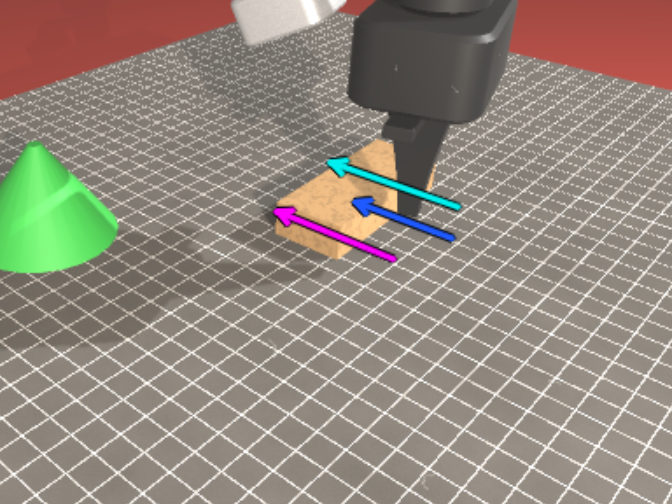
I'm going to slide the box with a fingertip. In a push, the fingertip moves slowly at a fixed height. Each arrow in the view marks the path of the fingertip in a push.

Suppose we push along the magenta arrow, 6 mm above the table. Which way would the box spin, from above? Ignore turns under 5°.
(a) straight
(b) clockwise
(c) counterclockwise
b
